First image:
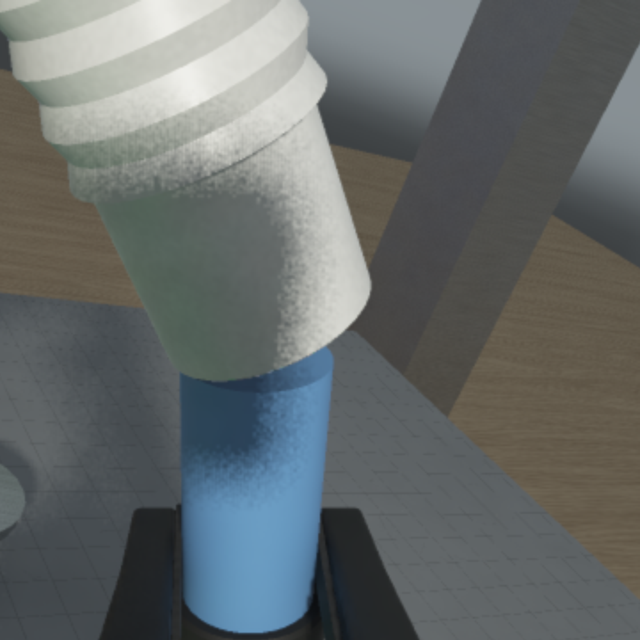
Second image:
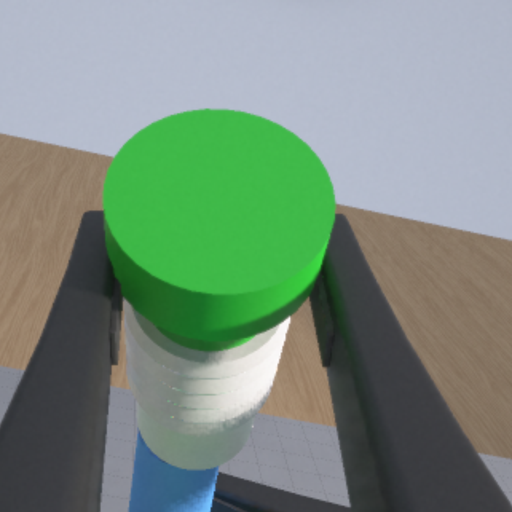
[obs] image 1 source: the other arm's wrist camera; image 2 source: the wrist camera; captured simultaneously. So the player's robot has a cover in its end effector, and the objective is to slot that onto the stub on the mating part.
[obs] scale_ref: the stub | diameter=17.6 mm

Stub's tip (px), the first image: (256, 357)
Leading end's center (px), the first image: (267, 316)
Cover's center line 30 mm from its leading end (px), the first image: (158, 40)
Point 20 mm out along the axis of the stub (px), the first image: (262, 178)
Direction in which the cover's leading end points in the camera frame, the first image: [0.37, 0.71, 0.60]
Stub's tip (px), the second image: (181, 433)
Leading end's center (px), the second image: (195, 413)
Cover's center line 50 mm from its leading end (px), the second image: (209, 282)
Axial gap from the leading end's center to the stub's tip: 6 mm
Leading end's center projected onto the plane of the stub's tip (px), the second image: (191, 433)
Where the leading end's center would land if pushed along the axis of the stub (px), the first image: (265, 364)

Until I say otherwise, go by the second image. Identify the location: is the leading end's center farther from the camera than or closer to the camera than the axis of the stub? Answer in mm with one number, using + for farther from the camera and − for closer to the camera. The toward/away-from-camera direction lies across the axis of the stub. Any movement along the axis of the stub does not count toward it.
0

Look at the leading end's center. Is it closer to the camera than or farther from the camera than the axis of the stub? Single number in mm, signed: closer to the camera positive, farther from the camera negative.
0

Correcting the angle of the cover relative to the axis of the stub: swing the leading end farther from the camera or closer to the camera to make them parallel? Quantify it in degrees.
Closer, 22°

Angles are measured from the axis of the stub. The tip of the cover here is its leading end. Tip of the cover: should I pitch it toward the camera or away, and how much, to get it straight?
Toward, 22°

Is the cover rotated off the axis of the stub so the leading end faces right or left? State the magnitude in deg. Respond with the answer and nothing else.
Right, 1°

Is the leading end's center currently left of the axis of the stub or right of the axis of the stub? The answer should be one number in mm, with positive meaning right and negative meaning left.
2

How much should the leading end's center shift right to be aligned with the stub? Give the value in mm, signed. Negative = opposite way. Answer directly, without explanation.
-2

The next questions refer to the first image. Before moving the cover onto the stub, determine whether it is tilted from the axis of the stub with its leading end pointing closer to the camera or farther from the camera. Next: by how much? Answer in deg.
Farther, 7°

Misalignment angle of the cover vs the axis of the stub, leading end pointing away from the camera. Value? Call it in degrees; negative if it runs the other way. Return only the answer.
7
